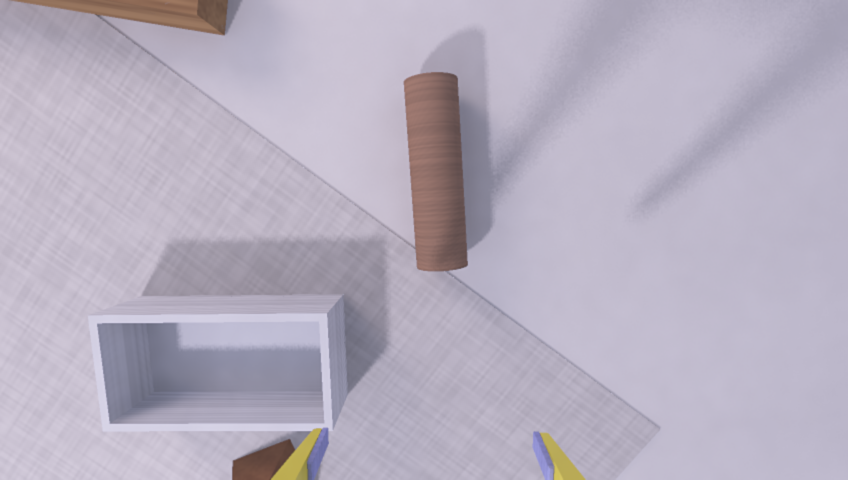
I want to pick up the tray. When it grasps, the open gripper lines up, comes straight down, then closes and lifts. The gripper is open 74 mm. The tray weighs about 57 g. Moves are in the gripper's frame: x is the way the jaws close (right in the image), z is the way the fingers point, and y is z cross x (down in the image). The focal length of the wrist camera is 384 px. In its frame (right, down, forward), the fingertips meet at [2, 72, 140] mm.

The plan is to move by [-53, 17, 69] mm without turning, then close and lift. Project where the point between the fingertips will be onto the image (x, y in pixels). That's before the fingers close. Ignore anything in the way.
[333, 385]

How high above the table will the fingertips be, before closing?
12 mm

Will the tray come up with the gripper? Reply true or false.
true
